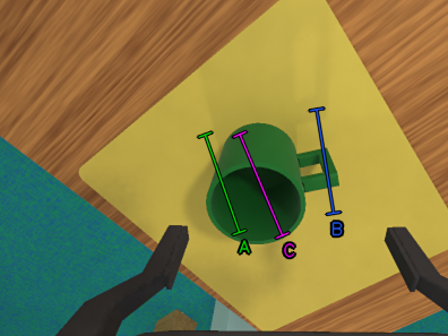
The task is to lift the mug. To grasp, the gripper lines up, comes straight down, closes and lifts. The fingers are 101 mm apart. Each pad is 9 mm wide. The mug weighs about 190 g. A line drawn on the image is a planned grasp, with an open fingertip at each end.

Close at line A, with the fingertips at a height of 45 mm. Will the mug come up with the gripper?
No.
